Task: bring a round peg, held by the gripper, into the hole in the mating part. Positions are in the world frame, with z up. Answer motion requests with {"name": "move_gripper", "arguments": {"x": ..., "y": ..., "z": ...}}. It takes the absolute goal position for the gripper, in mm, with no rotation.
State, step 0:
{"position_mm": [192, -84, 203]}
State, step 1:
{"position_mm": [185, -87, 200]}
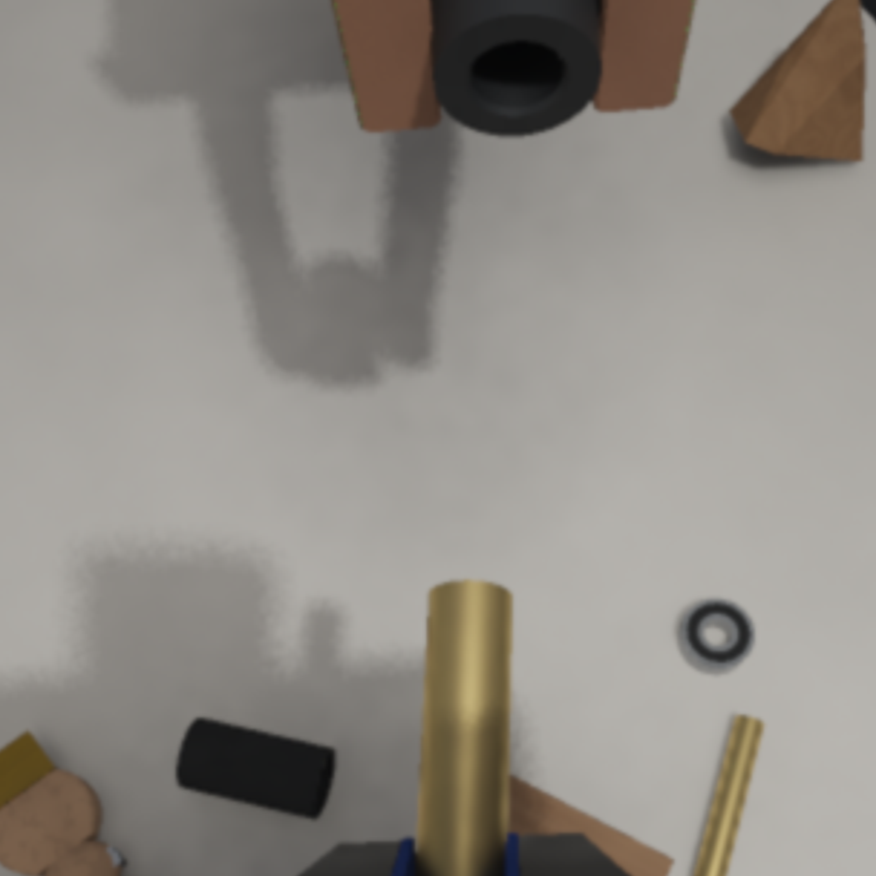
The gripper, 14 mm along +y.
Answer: {"name": "move_gripper", "arguments": {"x": 185, "y": -73, "z": 200}}

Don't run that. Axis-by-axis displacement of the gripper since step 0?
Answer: [-7, -3, -3]
